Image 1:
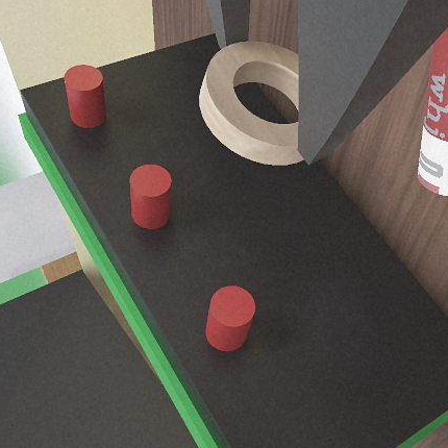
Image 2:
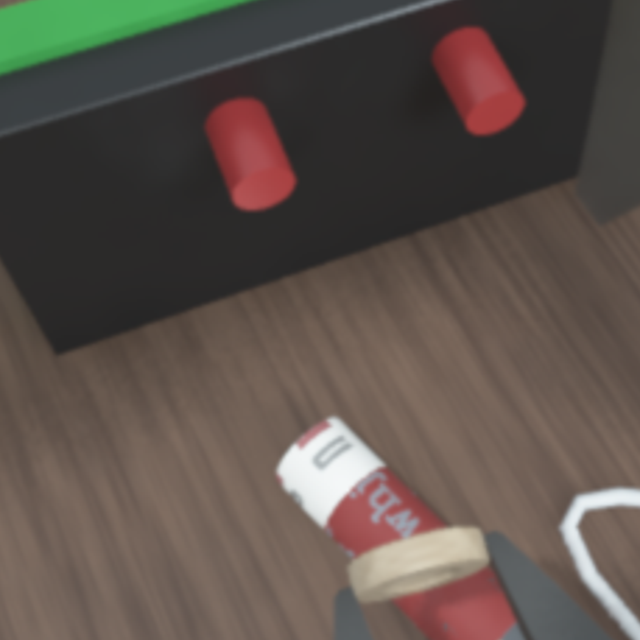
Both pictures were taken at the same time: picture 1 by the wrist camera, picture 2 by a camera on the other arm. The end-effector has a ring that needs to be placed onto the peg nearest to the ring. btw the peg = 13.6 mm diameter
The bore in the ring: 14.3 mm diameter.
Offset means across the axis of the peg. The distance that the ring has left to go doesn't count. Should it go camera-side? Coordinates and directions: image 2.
No.
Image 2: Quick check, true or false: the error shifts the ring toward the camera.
True
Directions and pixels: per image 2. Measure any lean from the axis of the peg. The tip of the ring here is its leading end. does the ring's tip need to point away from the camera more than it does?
yes
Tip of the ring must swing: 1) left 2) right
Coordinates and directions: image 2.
1
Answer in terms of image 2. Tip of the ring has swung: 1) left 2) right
2
